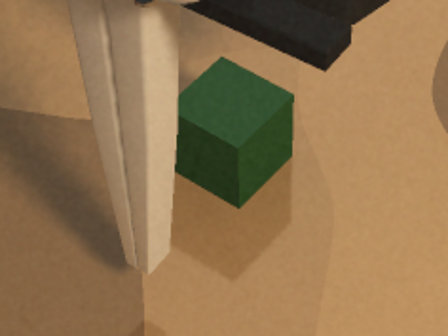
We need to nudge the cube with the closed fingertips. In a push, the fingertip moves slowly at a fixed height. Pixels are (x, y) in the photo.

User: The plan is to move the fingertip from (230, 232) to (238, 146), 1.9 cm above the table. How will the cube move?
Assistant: It slides, and turns counterclockwise by about 15° (seen from above).
